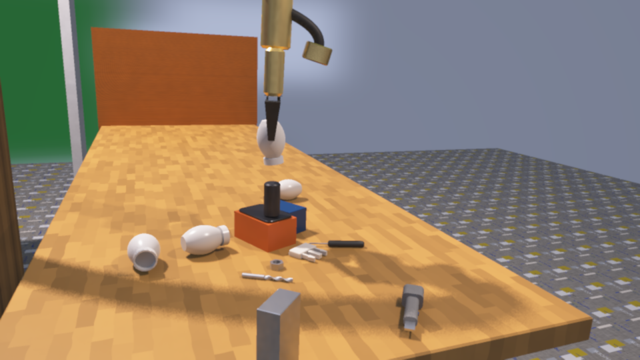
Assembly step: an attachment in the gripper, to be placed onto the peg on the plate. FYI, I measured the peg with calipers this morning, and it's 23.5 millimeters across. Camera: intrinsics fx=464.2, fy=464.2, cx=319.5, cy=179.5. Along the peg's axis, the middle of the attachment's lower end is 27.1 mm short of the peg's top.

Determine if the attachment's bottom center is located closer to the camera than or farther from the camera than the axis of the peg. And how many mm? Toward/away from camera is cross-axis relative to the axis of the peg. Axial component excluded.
Can't tell exactly from this view: somewhere between 14.0 mm closer and 10.0 mm farther. A closer look or another angle would help.
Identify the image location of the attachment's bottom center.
x=273, y=163
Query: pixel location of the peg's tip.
x=272, y=182
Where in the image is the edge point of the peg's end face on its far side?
x=272, y=181
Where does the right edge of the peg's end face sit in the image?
x=279, y=182
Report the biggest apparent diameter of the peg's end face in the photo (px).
14
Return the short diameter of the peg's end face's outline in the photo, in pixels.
3
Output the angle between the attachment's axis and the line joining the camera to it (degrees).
78.2
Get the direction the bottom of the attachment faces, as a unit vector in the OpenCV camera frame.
[0.08, 0.96, 0.25]
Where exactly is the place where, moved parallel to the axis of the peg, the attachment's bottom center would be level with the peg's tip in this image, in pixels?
x=273, y=181
